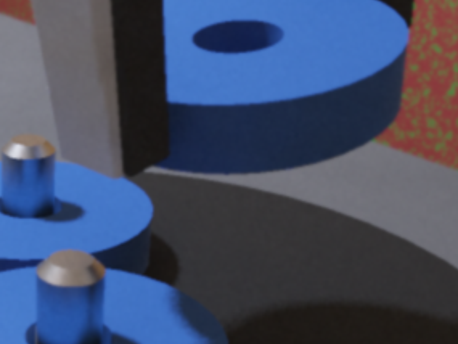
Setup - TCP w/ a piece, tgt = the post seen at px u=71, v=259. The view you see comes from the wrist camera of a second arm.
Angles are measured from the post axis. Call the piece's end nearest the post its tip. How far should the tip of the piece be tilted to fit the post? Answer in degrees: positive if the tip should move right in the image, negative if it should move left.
-6.3°

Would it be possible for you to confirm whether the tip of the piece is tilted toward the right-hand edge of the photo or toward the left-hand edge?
It is tilted toward the right-hand edge.

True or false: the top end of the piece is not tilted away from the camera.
True

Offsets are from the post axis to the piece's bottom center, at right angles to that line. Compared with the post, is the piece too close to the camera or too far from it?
Too far

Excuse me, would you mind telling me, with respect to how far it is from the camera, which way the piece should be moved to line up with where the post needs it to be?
Nearer the camera

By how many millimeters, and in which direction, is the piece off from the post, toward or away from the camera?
23.4 mm away from the camera

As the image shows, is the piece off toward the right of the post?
Yes

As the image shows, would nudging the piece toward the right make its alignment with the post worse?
Yes
